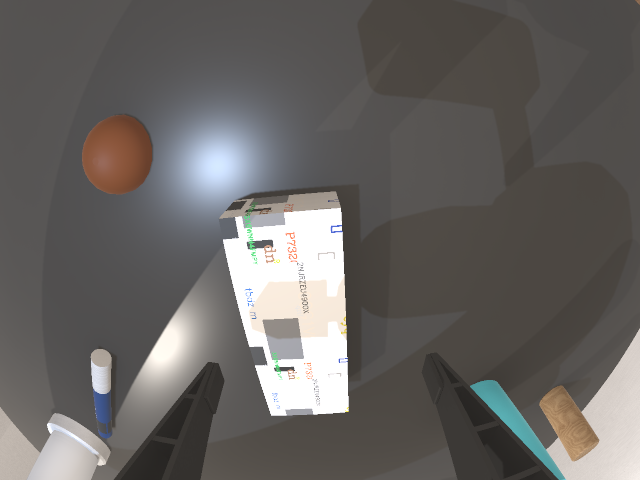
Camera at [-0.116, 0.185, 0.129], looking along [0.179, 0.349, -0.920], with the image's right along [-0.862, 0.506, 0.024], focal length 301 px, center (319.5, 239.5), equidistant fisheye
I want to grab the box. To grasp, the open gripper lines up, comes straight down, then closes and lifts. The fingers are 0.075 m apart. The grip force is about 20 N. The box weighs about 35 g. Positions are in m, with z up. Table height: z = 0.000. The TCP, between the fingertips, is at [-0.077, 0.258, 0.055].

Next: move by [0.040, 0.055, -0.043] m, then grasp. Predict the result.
It's held firmly, and lifts cleanly.
